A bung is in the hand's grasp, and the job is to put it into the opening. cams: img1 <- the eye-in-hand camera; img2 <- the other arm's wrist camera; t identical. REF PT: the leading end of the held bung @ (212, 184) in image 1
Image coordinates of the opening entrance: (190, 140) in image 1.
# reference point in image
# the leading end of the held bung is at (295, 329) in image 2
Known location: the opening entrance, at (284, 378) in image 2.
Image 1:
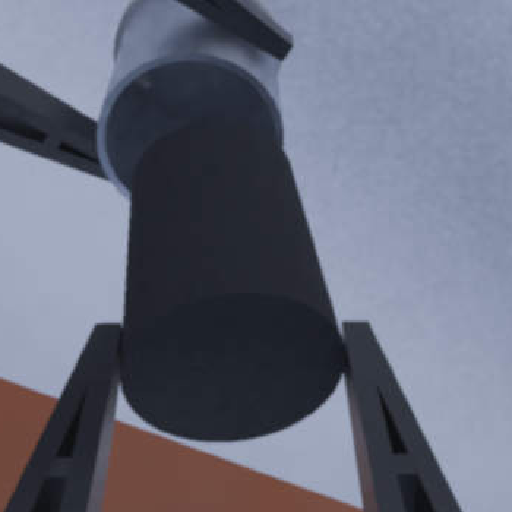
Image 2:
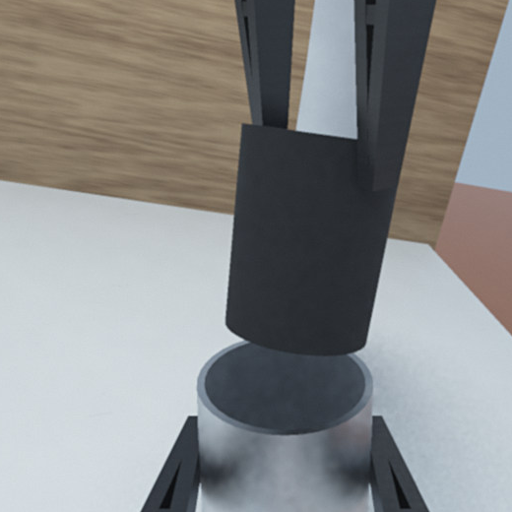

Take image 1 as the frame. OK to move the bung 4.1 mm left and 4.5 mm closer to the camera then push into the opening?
Not yet. Tilt the bung's back end 6° left and 12° closer to the camera, pivoting on its leading end. Then make that move, and slide it straight in.
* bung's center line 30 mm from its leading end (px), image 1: (229, 330)
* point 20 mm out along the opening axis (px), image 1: (185, 200)
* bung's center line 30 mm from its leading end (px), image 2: (318, 171)
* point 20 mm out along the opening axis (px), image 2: (284, 276)
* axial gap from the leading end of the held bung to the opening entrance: 6.6 mm
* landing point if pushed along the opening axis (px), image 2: (295, 361)
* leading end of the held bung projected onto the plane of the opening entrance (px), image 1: (213, 165)
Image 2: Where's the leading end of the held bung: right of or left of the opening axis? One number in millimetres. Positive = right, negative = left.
1.9
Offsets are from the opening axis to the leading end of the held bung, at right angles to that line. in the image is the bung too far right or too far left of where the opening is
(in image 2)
too far right
